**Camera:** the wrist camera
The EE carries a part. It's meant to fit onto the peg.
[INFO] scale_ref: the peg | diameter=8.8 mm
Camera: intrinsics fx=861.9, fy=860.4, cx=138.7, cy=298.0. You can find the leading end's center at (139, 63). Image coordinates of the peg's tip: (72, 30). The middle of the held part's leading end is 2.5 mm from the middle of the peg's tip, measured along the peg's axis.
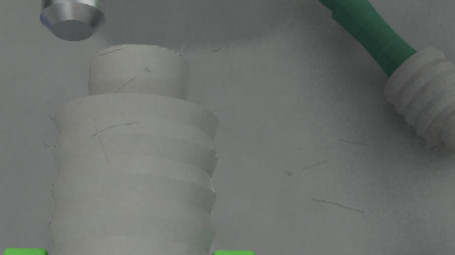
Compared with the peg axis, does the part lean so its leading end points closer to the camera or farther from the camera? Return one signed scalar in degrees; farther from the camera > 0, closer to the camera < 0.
-5.3
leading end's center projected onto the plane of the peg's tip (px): (139, 46)

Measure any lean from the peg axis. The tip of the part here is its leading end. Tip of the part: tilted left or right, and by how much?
Right by 2.2°

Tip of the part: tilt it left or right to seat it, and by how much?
Left by 2.2°
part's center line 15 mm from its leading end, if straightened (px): (139, 166)
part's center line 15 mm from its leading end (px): (134, 169)

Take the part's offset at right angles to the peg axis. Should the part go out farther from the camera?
No

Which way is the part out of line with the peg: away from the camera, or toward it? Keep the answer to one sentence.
It is out of line away from the camera.

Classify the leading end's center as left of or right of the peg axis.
right

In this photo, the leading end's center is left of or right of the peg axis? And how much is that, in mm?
9.1 mm right
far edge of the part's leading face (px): (137, 81)
